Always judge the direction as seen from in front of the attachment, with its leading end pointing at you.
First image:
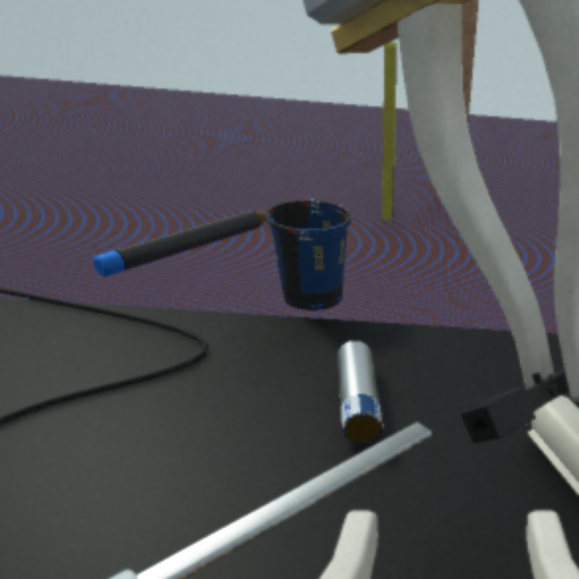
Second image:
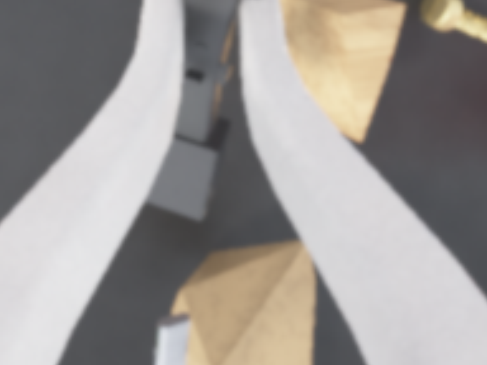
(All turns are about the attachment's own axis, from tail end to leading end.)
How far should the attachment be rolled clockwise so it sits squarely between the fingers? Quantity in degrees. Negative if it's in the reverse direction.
15.5
